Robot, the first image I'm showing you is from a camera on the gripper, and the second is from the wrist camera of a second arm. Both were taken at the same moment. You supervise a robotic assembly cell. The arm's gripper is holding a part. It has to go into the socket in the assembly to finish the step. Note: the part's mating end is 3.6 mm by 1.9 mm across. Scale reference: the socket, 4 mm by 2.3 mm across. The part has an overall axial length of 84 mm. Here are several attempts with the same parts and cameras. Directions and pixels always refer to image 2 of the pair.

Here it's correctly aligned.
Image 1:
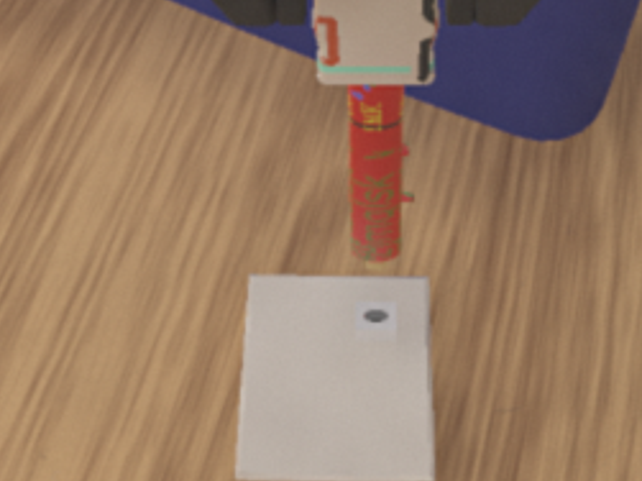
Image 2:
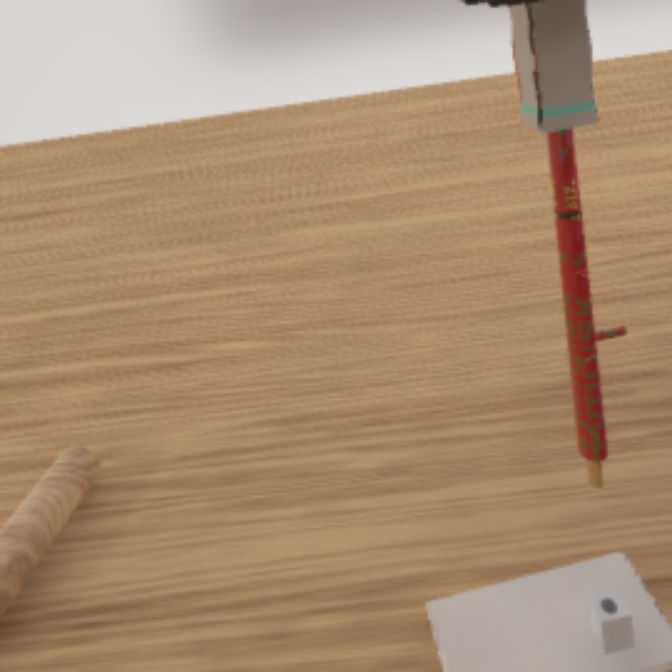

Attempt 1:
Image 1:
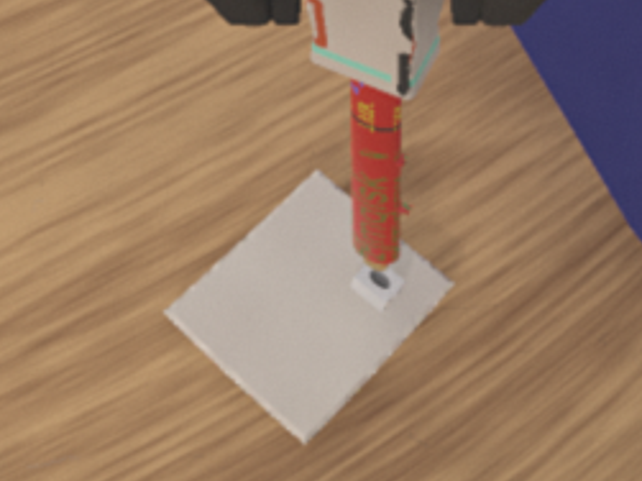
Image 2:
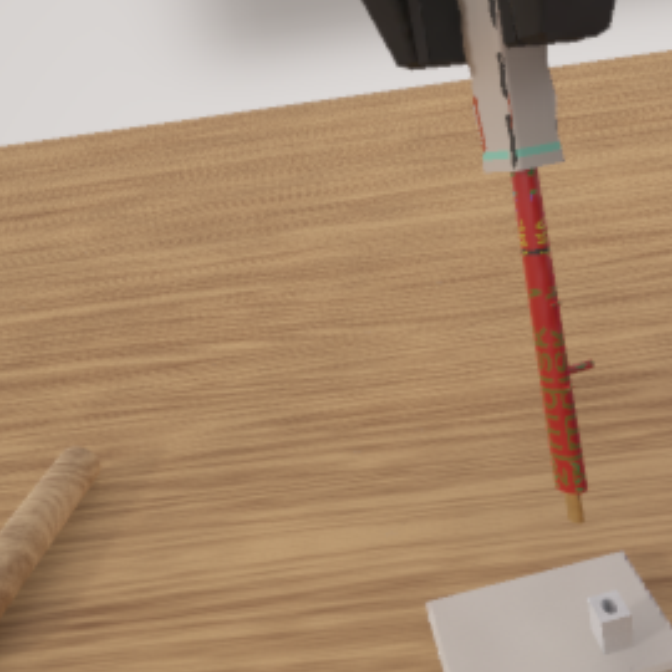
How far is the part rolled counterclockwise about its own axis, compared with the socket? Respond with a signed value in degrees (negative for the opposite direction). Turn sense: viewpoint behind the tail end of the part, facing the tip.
14.8
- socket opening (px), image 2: (609, 606)
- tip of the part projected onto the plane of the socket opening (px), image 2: (587, 611)
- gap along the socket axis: 16.5 mm

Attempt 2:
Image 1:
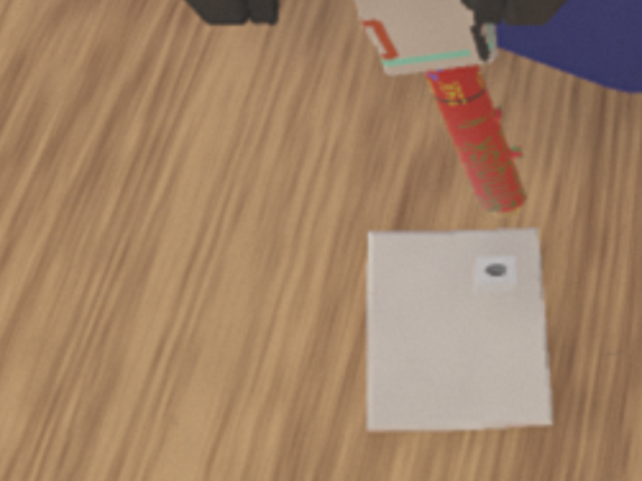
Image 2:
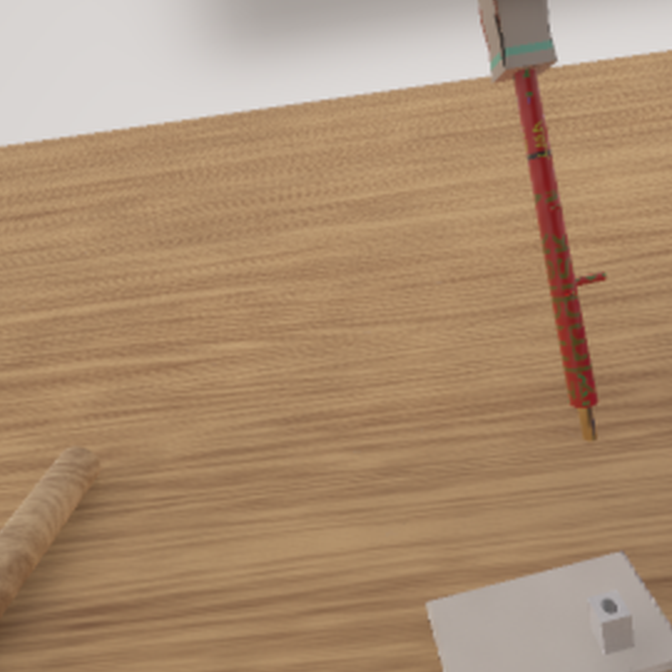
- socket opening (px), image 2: (609, 606)
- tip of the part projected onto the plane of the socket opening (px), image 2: (607, 598)
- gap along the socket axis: 27.9 mm

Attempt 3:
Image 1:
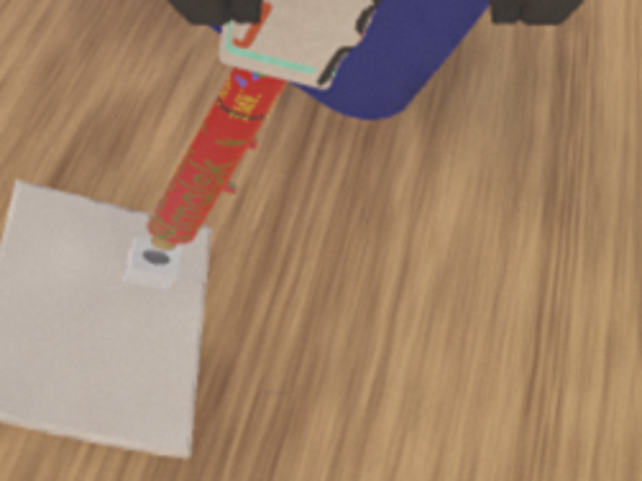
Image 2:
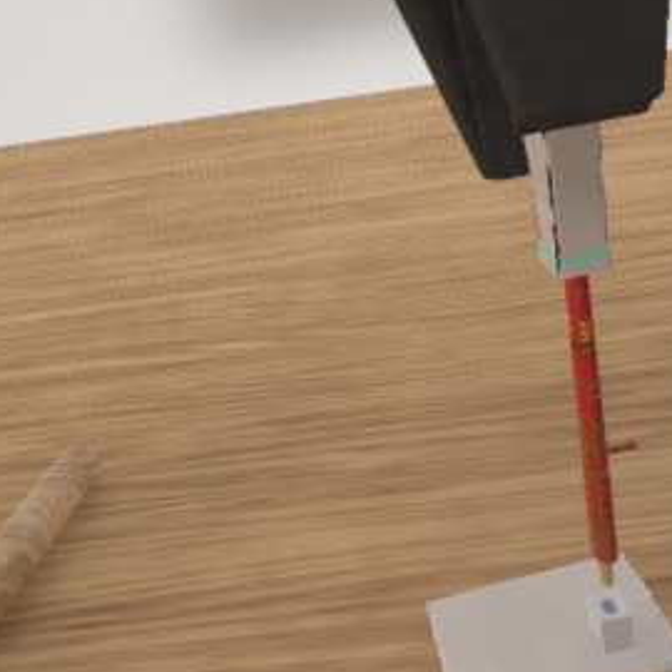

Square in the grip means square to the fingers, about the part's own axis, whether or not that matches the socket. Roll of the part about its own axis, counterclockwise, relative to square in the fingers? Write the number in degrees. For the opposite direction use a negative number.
0.1

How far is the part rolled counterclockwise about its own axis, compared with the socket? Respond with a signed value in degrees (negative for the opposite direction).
0.0
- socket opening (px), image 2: (609, 606)
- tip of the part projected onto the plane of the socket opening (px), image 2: (609, 605)
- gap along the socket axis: 4.8 mm

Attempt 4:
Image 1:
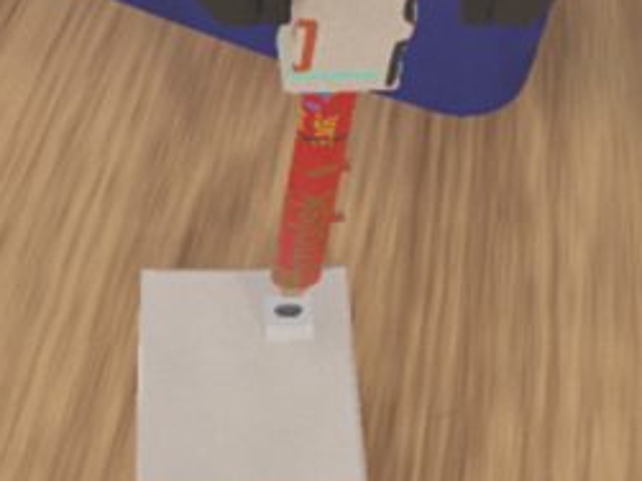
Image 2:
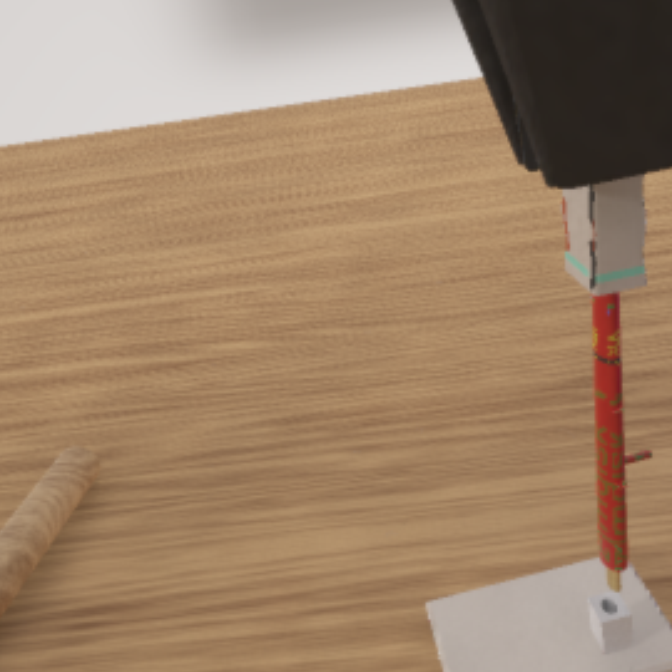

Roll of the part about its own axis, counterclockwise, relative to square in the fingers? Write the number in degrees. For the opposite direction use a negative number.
10.1

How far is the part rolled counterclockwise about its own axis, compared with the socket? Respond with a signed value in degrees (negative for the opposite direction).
4.1
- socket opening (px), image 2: (609, 606)
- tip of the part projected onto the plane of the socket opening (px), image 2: (616, 606)
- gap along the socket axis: 4.1 mm

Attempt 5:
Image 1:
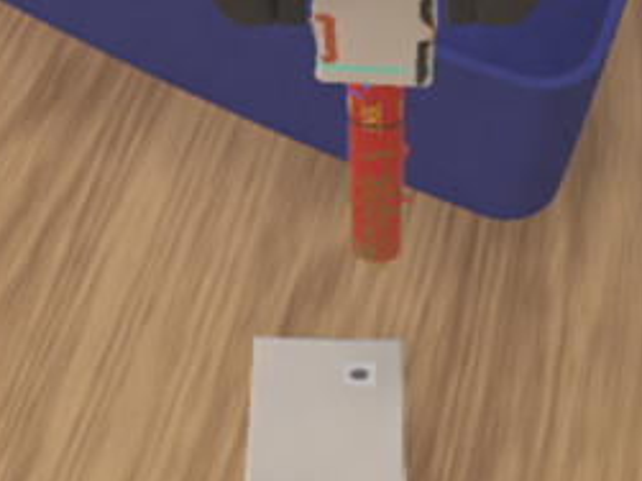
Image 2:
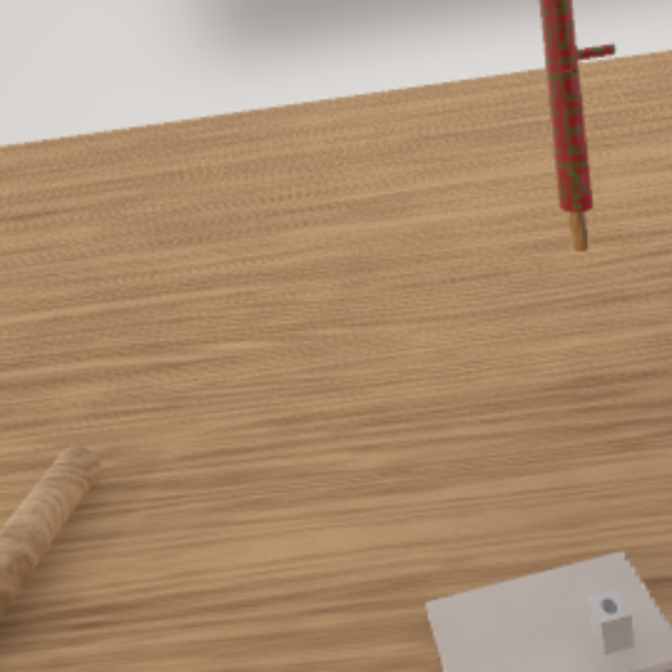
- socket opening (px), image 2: (609, 606)
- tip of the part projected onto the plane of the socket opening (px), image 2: (617, 618)
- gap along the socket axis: 56.8 mm
